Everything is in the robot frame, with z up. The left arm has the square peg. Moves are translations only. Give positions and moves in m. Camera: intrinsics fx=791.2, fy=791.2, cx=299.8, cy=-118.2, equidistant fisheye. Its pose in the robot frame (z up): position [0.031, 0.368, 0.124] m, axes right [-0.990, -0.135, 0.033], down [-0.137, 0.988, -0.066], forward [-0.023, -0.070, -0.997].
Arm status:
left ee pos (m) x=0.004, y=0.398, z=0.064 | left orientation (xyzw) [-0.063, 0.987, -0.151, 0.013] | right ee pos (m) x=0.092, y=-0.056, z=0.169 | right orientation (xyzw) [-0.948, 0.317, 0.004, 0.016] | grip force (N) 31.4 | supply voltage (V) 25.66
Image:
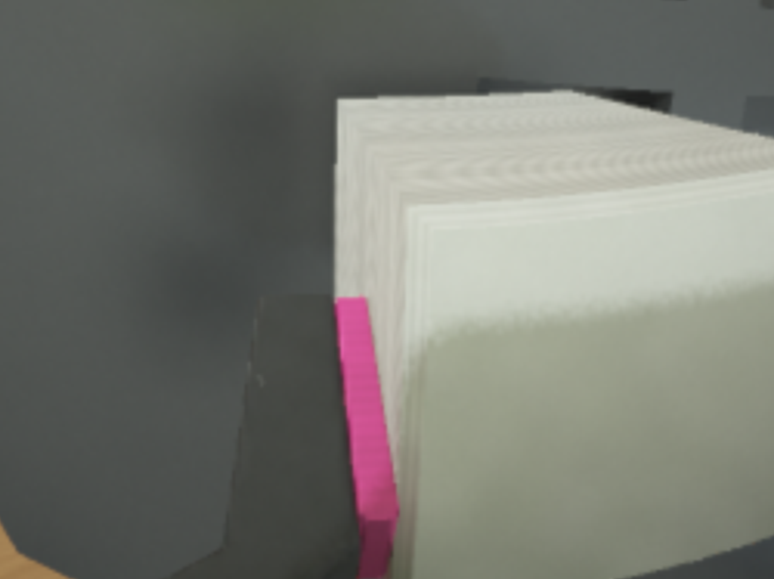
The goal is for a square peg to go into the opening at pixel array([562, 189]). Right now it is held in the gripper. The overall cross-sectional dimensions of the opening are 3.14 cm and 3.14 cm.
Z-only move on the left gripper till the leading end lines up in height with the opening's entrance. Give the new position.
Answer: x=0.004, y=0.398, z=0.056

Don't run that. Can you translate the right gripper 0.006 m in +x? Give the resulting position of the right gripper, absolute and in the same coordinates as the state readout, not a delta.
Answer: x=0.098, y=-0.056, z=0.169
